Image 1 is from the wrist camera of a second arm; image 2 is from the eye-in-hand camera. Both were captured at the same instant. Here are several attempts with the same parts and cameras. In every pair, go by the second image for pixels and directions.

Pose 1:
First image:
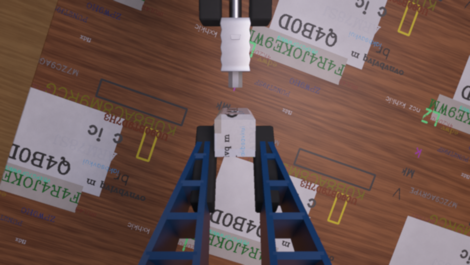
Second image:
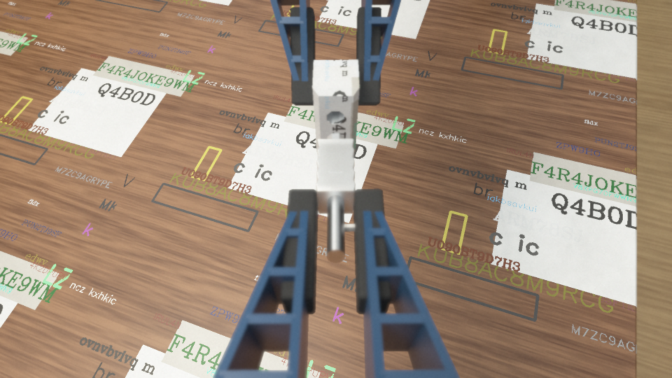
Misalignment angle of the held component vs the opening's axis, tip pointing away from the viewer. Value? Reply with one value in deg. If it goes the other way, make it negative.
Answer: 0
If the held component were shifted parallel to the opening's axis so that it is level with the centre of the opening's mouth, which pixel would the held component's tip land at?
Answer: (335, 117)

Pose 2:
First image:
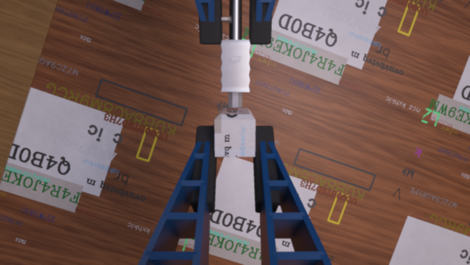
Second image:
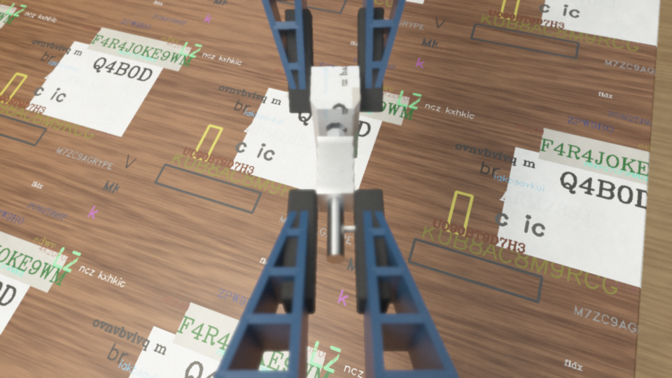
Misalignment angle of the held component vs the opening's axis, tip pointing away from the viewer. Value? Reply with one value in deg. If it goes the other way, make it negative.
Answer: 0
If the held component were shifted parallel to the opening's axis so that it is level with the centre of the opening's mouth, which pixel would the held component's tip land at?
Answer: (335, 128)

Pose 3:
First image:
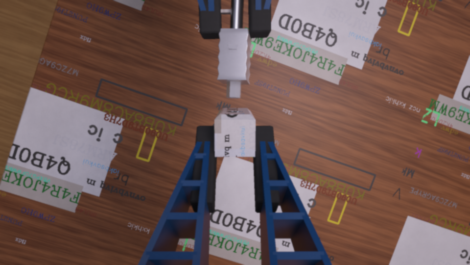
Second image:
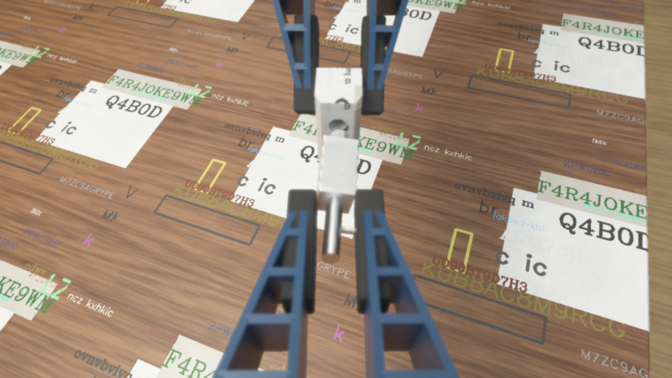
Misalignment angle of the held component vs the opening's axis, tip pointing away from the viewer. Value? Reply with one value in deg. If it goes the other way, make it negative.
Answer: -7
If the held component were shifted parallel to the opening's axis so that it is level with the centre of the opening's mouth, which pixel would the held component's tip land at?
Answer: (340, 122)

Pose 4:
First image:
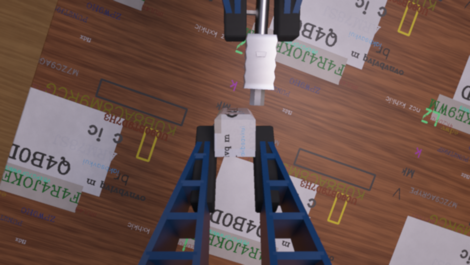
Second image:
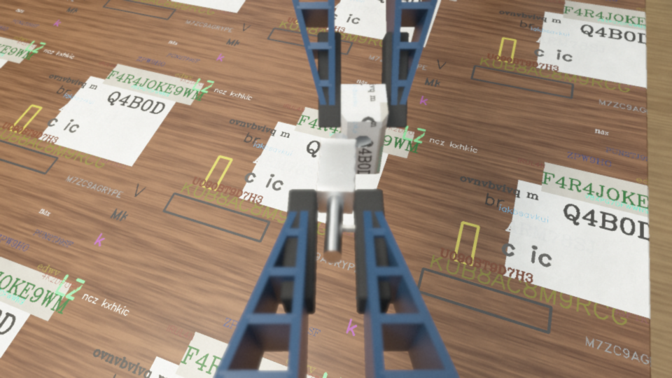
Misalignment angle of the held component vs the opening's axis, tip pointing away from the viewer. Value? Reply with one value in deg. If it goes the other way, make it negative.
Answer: -1
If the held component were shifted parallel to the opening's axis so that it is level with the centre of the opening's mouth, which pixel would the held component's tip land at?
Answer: (338, 131)
